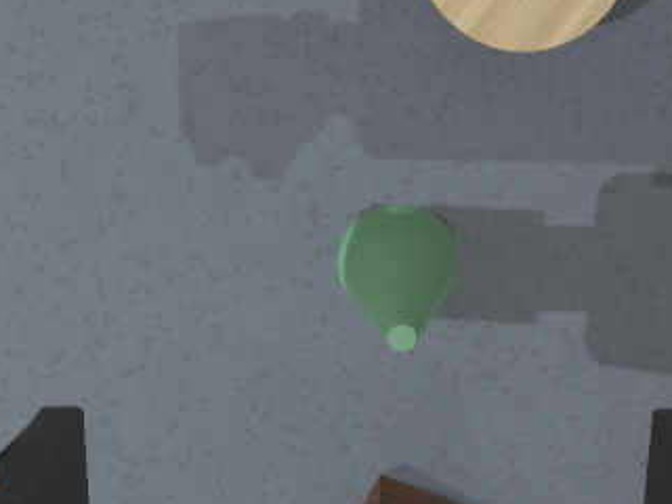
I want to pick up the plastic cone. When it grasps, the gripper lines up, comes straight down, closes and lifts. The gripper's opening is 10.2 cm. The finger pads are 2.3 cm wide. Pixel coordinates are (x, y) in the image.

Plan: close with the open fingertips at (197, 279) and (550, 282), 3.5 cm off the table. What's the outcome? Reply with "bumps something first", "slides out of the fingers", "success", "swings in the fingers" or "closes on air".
success
